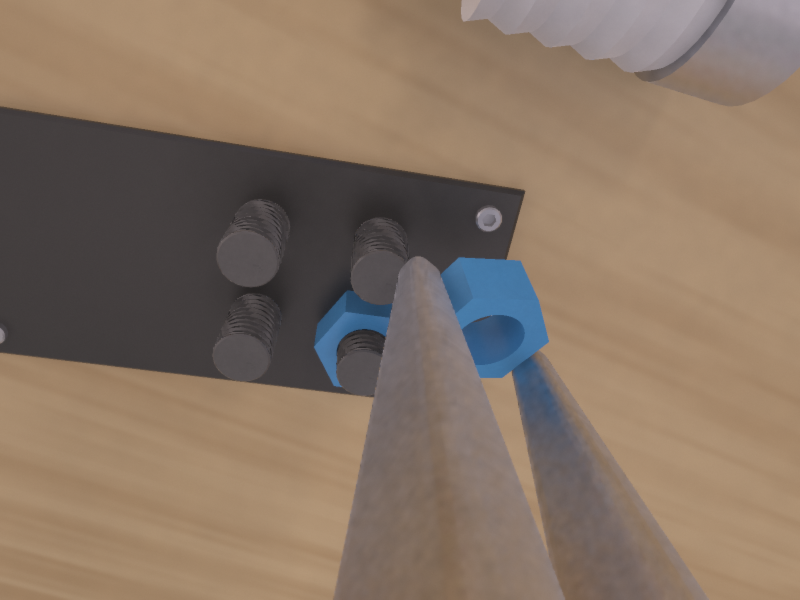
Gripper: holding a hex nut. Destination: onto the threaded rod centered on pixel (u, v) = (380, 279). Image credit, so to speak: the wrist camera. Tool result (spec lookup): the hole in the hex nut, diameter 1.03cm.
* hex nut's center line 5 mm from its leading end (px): (482, 323)
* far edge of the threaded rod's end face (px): (385, 305)
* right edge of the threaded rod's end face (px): (410, 274)
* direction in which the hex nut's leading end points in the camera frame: [-0.16, -0.69, 0.70]
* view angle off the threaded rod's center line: 26°
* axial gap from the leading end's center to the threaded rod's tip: 7.2 mm
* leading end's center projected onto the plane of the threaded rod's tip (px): (467, 277)
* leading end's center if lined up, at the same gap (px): (381, 300)
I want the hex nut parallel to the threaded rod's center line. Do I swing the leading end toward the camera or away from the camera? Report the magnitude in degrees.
17° away
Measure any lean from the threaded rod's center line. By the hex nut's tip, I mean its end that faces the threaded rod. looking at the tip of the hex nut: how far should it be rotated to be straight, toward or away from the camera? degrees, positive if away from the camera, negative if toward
+17°
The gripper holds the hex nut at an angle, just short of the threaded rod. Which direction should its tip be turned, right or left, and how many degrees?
Right, 5 degrees
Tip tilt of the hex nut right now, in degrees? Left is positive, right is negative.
+5°
